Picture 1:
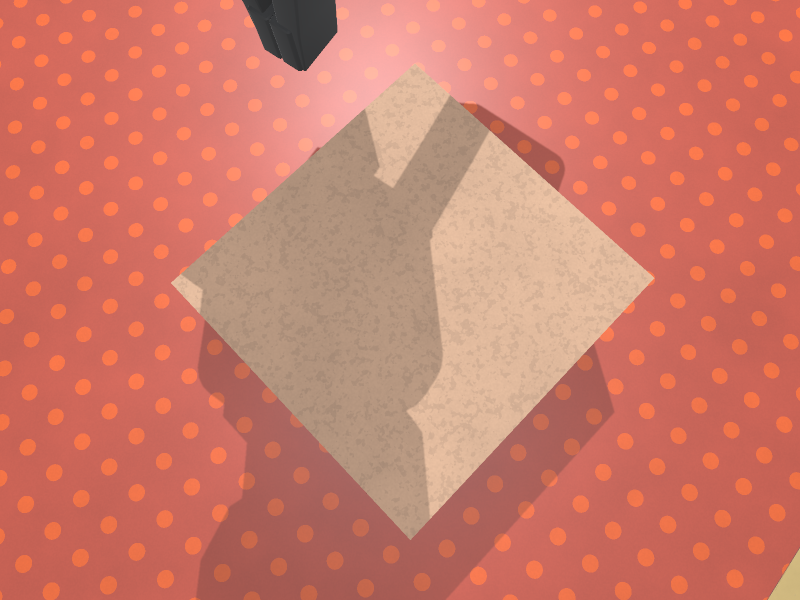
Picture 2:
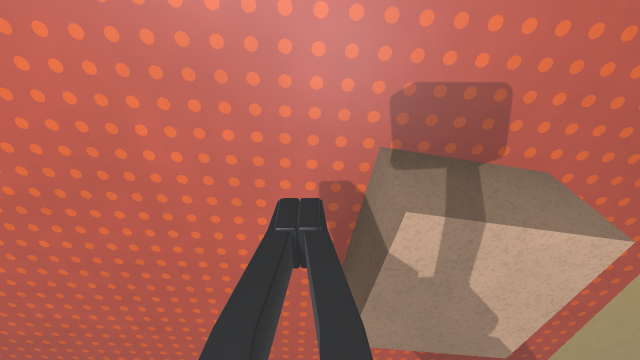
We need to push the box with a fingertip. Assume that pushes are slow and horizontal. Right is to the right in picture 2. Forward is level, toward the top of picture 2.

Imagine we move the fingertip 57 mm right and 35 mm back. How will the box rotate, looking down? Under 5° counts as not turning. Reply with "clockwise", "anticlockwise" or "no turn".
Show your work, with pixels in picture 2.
The push goes from (301, 217) to (407, 265).
In picture 2, it goes mostly right.
The center of mass is at (447, 259). Projected to the push's height, it's at (460, 288).
The push's line passes through the center of mass.
Pushing right, through the center of mass, slides it with almost no turn.
Answer: no turn

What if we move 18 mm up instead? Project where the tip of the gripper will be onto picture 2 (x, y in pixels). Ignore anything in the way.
(298, 246)

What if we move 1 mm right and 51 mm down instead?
(307, 163)

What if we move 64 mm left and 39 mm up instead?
(120, 289)
